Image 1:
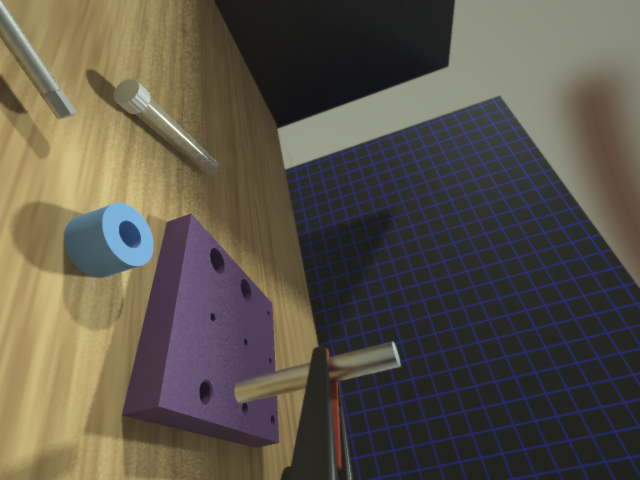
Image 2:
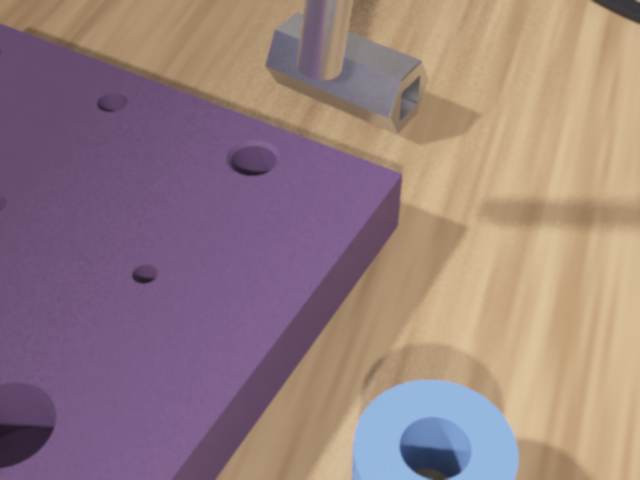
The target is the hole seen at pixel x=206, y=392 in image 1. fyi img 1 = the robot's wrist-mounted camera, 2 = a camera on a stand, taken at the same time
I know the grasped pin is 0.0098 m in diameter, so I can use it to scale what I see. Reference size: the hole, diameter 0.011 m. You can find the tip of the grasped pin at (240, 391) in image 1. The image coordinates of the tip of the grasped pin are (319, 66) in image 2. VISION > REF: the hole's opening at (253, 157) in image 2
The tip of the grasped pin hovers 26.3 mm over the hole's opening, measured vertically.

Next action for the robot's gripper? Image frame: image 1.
Swing the grasped pin's rear end 7 degrees away from the camera, pivoting on its tip. Move the grasped pin 3.2 mm up in the image and 15.5 mm away from the camera. Then guide it straight in.
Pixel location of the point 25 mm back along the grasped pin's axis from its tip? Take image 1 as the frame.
(289, 379)
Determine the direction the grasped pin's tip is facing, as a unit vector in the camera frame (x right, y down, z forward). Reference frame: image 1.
[-0.91, 0.32, 0.25]
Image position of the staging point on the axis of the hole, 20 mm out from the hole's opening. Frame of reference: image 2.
(248, 90)
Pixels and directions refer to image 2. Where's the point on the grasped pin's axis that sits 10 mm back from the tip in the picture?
(324, 28)
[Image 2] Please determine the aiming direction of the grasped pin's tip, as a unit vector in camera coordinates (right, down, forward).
[-0.12, 0.67, 0.73]
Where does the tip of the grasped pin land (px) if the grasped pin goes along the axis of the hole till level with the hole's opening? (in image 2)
(319, 156)
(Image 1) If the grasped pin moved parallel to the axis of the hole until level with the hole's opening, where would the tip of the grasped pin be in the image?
(188, 404)
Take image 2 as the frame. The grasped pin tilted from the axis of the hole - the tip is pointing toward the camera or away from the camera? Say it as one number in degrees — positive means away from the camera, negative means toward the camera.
1
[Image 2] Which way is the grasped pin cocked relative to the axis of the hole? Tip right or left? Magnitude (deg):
7 degrees left
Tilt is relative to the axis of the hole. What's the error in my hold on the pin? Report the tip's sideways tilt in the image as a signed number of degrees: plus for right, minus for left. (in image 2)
-7°
